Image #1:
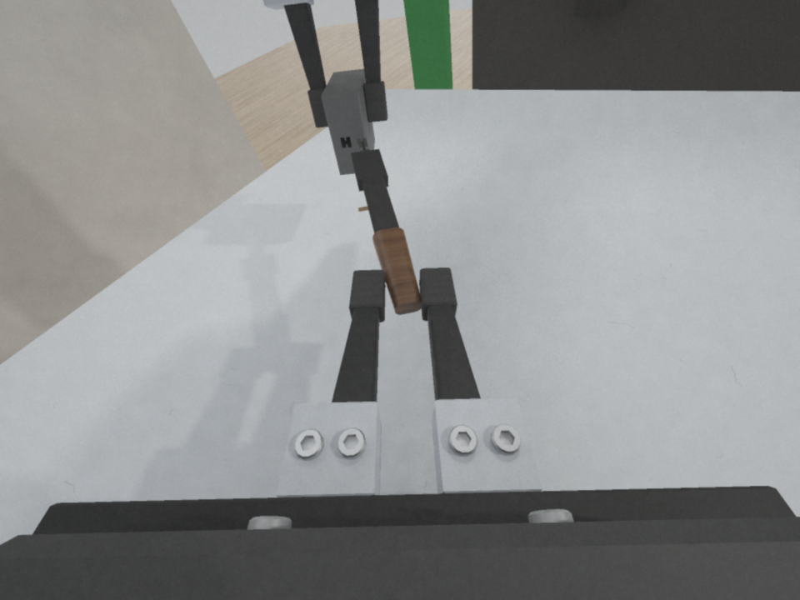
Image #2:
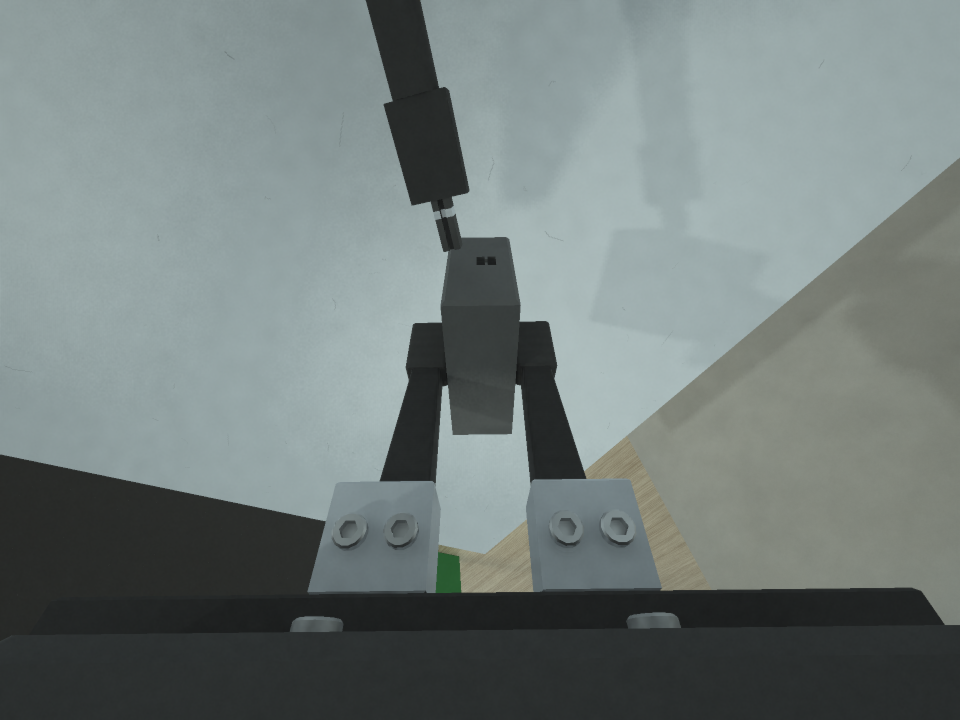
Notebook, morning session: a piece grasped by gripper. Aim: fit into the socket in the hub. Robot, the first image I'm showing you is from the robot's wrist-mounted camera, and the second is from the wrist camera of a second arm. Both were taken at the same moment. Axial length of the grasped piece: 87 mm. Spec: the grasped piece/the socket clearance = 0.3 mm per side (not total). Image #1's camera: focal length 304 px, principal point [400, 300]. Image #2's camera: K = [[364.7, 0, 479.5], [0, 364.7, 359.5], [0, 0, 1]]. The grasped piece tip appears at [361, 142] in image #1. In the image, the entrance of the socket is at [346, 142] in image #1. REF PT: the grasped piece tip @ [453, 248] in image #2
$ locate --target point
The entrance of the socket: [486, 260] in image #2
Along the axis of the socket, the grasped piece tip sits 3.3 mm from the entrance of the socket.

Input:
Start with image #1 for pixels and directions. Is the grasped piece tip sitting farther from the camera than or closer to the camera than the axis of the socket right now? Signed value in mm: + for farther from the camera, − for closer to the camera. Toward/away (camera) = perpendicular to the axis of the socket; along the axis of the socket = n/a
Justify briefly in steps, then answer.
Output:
Image #1: tip at [361, 142], socket at [346, 142]
Image #2: tip at [453, 248], socket at [486, 260]
Let g be the gap along the axis, d the offset away from image #1's camera, and s the offset to the right in image #1
s ≈ 6.7 mm
In image #1 it looks -2.3 mm out along the axis: 0.38 g + 0.92 d - 0.05 s = -2.3
In image #2 it looks 2.7 mm out along the axis: 0.91 g + 0.39 d + 0.16 s = 2.7
Solving: g = 3.3 mm, d = -3.5 mm
Answer: -3.5
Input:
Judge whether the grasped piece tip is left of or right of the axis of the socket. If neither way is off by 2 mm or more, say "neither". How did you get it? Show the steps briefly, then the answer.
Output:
Tip at [361, 142], socket at [346, 142]
Gap along the axis ≈ 3.3 mm
Pushed straight in, it lands at [362, 139]
Its miss has a component of 15.3 px right
Scale that way ≈ 2.3 px/mm
Offset = 15.3 / 2.3 = 6.7 mm
Answer: right
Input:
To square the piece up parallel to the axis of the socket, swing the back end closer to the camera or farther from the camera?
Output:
closer
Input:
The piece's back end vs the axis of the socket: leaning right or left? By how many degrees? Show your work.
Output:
Tip at [361, 142]
50 mm back along its center line: [384, 221]
If it were straight, that would be at [351, 202]
The difference has a component of 36.8 px right
At about 2.92 px/mm, that's 36.8 / 2.92 = 12.6 mm
Its back end leans asin(12.6 / 50) = 15° that way, so its tip points left
Answer: 15° right
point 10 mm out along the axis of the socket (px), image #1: [343, 151]
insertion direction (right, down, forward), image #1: [-0.02, -0.75, 0.67]
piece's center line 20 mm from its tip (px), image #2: [429, 149]
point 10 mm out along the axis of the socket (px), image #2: [486, 217]
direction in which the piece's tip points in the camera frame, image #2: [0.21, 0.86, 0.47]
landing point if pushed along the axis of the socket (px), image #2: [454, 262]
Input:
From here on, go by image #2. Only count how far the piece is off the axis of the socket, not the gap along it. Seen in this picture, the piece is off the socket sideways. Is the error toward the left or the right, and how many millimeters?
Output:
Toward the left, 7.5 mm
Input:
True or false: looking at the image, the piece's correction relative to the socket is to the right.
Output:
True
